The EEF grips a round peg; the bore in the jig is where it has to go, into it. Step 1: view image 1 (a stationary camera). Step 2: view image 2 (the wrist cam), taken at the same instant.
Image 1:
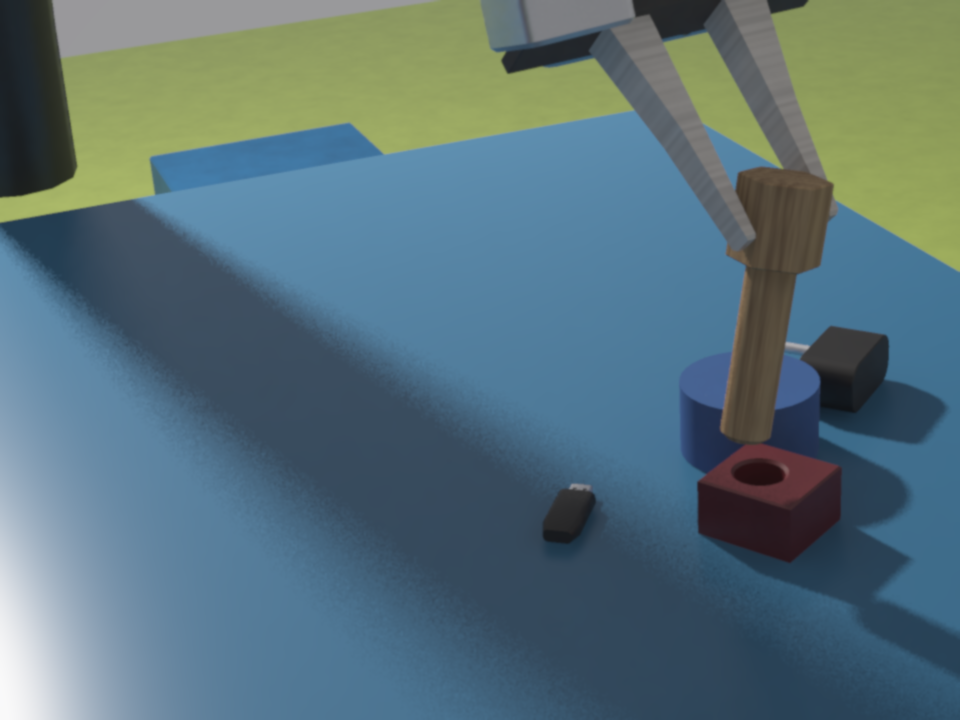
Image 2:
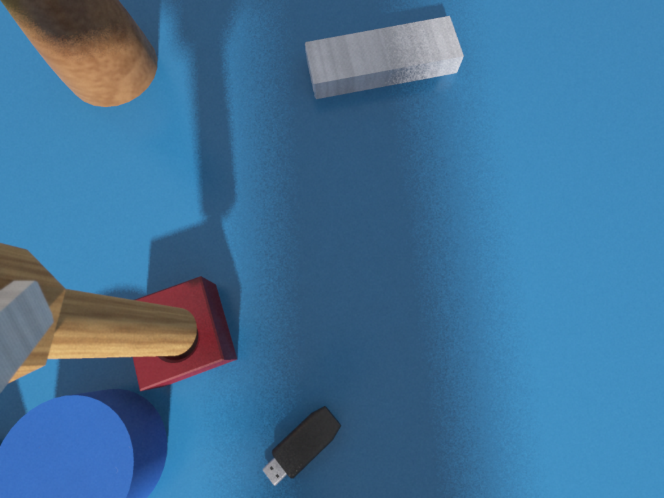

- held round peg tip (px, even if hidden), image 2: (179, 331)
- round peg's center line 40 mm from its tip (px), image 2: (87, 325)
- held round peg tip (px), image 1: (744, 437)
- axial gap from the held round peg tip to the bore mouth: 15.9 mm
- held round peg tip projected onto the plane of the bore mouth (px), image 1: (744, 480)
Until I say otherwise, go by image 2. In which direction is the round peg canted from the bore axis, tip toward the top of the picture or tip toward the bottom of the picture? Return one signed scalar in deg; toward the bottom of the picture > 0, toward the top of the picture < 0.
-2
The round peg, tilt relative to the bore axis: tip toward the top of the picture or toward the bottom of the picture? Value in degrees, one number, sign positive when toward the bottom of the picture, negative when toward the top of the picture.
-2
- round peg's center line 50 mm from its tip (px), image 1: (767, 292)
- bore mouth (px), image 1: (759, 471)
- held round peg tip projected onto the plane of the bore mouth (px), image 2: (195, 333)
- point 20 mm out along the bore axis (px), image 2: (152, 335)
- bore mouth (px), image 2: (175, 337)
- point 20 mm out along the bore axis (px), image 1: (759, 418)
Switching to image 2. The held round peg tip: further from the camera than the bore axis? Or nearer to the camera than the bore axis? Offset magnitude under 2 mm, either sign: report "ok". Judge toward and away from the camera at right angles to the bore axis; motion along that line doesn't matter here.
nearer
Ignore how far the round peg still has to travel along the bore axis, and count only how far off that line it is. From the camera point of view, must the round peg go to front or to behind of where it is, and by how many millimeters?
To behind, 7.4 mm
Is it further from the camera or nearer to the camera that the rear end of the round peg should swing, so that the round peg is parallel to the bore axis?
nearer
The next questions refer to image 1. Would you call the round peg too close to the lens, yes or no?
Yes
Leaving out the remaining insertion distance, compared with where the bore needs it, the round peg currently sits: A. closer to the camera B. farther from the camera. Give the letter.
A
